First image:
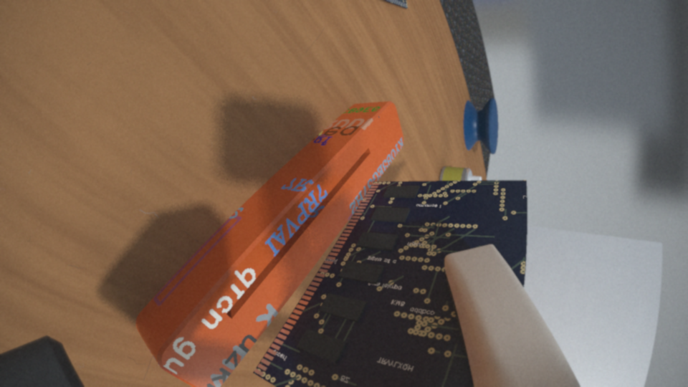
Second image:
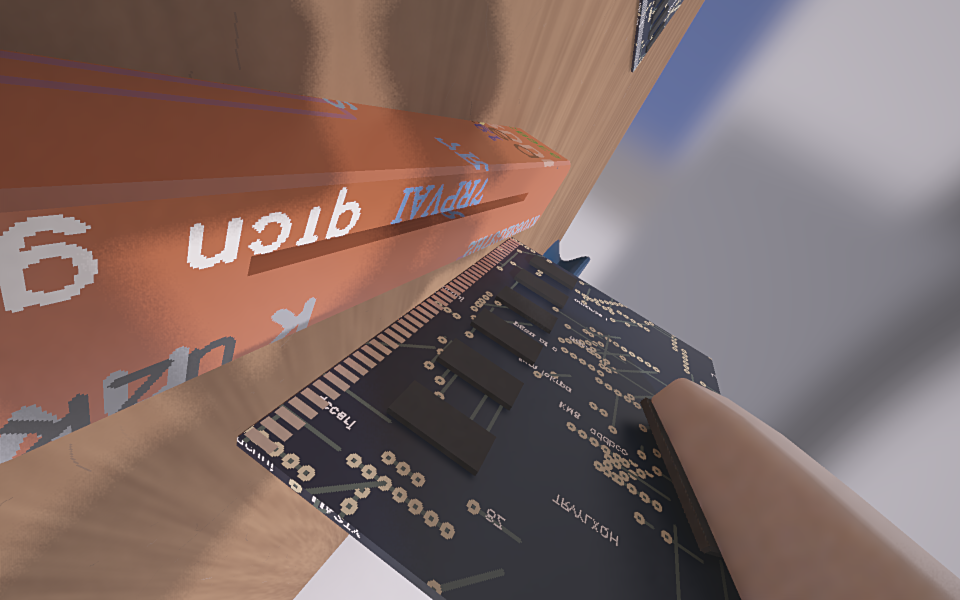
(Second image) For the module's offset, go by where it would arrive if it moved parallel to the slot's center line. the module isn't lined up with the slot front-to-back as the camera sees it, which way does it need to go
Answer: back, away from the camera
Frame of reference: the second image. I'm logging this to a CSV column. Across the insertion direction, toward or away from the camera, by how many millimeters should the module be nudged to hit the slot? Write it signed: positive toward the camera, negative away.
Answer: -4.7
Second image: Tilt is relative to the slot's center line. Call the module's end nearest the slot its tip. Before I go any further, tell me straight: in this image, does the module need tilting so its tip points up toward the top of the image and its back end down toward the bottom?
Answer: Yes
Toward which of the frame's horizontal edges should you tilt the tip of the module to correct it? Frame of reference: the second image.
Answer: Toward the top edge
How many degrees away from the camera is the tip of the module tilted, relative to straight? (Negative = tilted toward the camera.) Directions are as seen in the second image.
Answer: -3.3°
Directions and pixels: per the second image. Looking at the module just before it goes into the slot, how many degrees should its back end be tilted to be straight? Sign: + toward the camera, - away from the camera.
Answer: +3.3°
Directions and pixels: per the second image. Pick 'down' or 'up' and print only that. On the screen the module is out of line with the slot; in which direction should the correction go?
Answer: up
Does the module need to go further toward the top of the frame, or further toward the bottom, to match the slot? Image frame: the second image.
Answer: Further toward the top
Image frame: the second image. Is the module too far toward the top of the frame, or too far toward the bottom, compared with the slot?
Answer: Too far toward the bottom
